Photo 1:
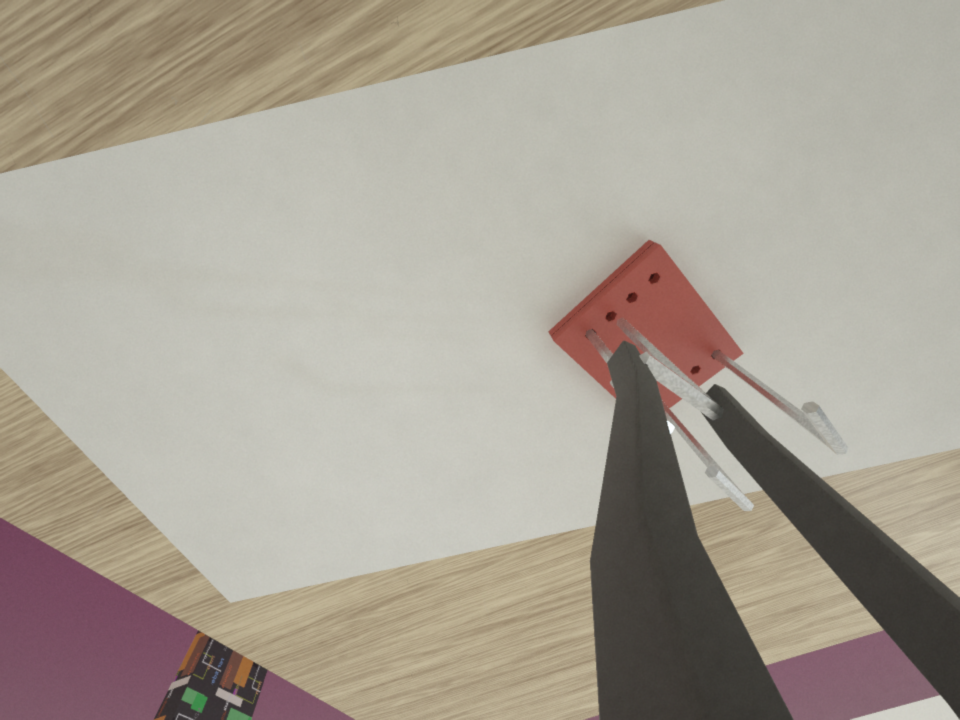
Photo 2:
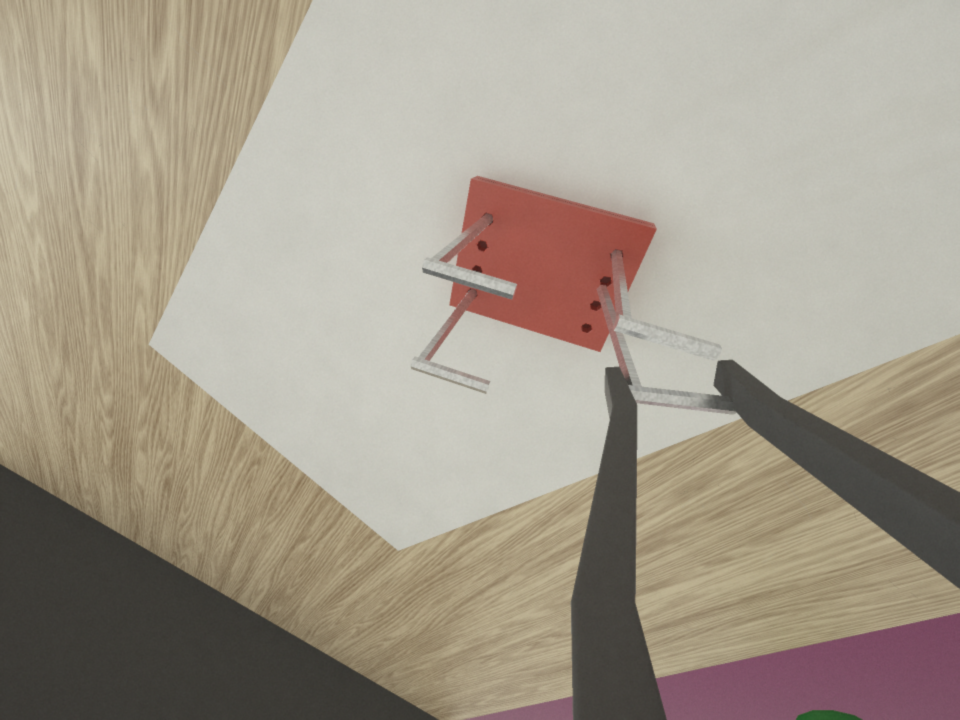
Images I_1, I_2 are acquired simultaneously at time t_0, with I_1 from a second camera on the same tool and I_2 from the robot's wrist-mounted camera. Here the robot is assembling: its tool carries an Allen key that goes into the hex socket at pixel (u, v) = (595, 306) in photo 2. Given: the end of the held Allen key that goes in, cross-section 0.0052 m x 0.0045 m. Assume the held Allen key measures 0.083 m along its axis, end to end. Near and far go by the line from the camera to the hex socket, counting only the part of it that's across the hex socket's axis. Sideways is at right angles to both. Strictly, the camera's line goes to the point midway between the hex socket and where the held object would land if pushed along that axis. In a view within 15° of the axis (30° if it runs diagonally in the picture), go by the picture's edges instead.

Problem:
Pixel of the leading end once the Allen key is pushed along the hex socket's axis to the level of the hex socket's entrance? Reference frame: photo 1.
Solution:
(614,316)
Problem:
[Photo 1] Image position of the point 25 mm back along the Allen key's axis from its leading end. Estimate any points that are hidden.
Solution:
(640,340)
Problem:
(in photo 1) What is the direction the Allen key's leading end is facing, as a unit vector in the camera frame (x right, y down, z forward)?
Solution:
[0.00, -0.41, 0.91]
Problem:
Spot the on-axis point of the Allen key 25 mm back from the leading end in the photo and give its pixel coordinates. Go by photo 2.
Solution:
(609,312)
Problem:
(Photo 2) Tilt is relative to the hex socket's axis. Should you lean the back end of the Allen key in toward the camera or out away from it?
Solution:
toward
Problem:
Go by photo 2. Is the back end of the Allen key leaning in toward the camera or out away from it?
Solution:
away
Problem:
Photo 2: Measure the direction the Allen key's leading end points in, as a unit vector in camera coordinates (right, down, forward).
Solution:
[0.14, -0.54, 0.83]
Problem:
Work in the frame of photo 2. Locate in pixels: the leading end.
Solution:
(602,289)
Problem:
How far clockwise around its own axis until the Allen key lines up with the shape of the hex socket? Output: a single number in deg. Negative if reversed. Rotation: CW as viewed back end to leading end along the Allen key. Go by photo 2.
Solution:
9
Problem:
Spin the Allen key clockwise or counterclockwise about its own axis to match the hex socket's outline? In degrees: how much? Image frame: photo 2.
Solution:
9° clockwise
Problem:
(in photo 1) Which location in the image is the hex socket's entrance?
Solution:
(632,297)
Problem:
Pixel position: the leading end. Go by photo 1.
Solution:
(621,322)
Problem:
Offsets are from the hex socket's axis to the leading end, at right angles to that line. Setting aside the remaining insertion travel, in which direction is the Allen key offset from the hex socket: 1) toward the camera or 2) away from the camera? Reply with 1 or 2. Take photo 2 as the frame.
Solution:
1
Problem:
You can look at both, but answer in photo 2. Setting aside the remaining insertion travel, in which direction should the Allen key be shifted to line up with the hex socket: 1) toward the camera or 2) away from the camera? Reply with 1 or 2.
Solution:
2
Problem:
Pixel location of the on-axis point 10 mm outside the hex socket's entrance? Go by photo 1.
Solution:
(641,305)
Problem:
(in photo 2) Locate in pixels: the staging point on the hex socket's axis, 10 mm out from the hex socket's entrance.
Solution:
(595,314)
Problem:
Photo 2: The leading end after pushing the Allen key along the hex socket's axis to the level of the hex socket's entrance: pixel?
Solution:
(602,283)
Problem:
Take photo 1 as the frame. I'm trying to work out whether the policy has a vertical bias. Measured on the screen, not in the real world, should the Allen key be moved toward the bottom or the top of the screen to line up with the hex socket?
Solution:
Top
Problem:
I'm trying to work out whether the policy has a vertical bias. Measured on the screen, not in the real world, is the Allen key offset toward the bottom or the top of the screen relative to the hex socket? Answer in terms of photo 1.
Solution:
Bottom
